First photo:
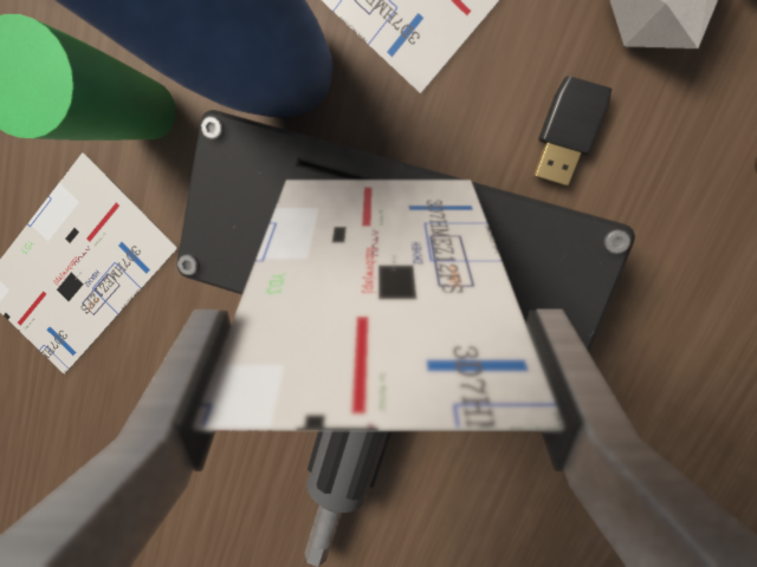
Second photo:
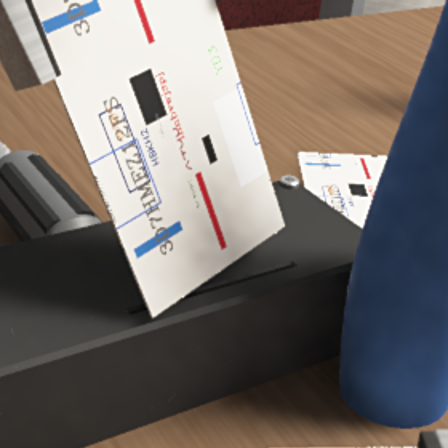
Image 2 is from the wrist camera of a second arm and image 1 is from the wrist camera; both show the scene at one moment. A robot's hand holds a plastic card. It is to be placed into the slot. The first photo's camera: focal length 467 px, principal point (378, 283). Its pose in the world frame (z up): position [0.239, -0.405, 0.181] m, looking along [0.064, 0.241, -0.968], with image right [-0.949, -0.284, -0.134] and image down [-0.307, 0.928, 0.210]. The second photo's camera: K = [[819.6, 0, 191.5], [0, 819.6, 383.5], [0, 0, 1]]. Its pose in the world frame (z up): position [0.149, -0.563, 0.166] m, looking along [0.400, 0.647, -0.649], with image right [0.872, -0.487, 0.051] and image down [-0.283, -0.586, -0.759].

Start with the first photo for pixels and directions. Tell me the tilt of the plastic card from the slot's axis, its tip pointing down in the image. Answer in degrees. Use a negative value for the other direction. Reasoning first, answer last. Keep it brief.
Tip at (378, 181)
50 mm back along its center line: (378, 282)
If it were straight, that would be at (343, 180)
The difference has a component of 103.8 px down in the image
At about 5.02 px/mm, that's 103.8 / 5.02 = 20.7 mm
Its back end leans asin(20.7 / 50) = 24° that way, so its tip points up in the image
Final answer: -24
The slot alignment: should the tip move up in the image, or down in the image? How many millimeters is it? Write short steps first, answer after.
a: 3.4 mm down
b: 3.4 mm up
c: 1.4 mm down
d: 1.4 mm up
Tip at (378, 181), slot at (382, 186)
Gap along the axis ≈ 6.1 mm
Pushed straight in, it lands at (381, 181)
Its miss has a component of 4.8 px up in the image
Scale that way ≈ 3.33 px/mm
Offset = 4.8 / 3.33 = 1.4 mm
Final answer: c
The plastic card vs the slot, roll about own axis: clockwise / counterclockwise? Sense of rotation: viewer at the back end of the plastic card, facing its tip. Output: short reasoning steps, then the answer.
Across its tip, its midline runs from (291, 181) to (465, 181)
Matched to the slot, that would run from (291, 161) to (461, 200)
So it's rolled about 14° counterclockwise
Final answer: counterclockwise
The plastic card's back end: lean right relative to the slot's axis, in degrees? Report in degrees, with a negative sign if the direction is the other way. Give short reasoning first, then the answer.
Tip at (378, 181)
50 mm back along its center line: (378, 282)
If it were straight, that would be at (343, 180)
The difference has a component of 30.2 px right
At about 4.96 px/mm, that's 30.2 / 4.96 = 6.1 mm
Its back end leans asin(6.1 / 50) = 7° that way, so its tip points left
Final answer: 7
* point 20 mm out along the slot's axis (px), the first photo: (373, 186)
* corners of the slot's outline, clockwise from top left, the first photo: (301, 160), (467, 207), (466, 212), (300, 165)
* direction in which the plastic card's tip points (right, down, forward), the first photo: [0.00, -0.60, 0.80]
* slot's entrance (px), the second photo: (215, 286)
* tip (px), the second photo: (221, 269)
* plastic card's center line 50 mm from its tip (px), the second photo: (158, 92)
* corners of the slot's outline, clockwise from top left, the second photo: (130, 309), (289, 263), (292, 265), (133, 312)
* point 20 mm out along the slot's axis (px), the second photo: (220, 224)
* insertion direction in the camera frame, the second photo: [-0.05, 0.76, 0.65]
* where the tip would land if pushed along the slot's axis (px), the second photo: (220, 288)
